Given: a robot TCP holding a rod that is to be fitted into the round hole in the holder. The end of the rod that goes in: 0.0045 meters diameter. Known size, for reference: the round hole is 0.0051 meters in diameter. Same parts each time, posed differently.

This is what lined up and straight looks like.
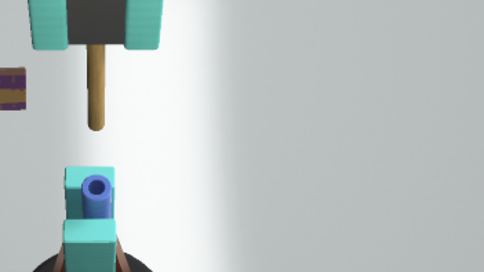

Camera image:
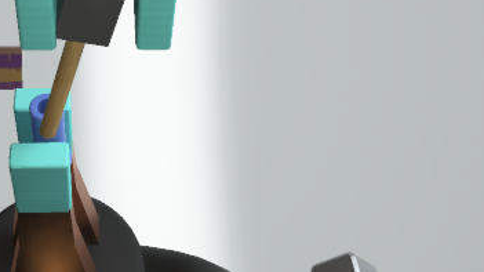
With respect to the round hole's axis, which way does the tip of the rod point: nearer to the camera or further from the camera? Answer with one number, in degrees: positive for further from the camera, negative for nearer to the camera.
-4.6
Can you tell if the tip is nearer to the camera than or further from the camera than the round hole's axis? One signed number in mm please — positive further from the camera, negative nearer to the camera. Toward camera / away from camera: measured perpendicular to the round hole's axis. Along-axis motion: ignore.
-9
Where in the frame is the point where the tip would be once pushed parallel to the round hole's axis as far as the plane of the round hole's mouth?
(47, 133)

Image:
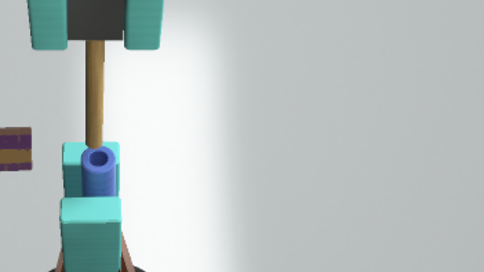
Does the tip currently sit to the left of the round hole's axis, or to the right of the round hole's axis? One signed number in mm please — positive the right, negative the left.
-1
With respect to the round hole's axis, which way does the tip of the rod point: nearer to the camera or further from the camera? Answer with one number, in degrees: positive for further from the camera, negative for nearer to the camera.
-4.5
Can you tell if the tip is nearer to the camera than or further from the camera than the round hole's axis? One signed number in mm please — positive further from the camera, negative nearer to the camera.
2
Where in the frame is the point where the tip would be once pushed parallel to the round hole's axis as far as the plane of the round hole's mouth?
(94, 150)

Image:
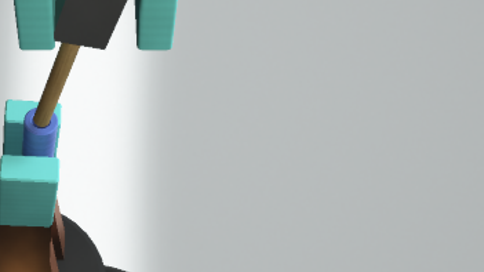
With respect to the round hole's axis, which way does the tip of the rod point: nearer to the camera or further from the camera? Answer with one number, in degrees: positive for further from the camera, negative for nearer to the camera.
0.1
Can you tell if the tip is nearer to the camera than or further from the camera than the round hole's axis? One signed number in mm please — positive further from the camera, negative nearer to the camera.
-2
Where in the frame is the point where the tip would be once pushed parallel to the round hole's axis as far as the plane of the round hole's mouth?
(40, 125)

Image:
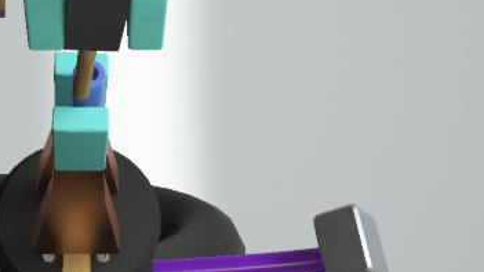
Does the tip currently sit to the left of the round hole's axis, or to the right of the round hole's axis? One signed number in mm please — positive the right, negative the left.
-2
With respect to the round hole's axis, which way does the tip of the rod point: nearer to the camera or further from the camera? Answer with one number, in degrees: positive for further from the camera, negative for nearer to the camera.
8.1
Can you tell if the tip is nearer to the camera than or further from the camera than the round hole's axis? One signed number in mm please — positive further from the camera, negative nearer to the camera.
-7
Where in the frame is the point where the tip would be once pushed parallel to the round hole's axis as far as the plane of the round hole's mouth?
(80, 93)

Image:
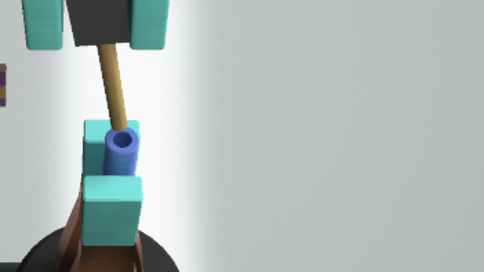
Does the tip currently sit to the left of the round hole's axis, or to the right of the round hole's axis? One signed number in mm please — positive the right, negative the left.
-1
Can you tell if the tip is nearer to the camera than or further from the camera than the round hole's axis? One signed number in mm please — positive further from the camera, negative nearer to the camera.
3
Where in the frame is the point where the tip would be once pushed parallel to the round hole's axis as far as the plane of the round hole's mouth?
(118, 130)
